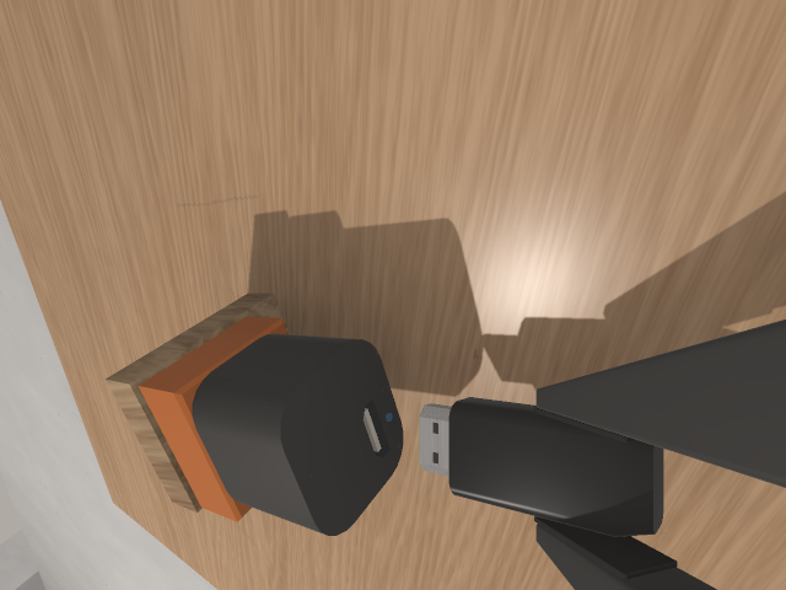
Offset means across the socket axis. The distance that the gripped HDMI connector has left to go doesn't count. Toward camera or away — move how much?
1.3 mm toward the camera.
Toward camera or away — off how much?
1.3 mm away from the camera.
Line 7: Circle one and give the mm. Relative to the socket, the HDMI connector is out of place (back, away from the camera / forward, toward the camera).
Back, away from the camera, 1.3 mm
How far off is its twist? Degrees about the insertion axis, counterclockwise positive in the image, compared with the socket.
-26
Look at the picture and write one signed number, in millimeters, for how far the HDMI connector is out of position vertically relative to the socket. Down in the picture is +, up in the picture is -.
-0.7 mm
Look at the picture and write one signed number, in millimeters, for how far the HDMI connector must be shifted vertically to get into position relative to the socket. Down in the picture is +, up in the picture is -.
+0.7 mm
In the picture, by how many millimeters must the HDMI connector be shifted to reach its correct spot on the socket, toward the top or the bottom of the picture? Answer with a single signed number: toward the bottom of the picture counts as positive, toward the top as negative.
+0.7 mm
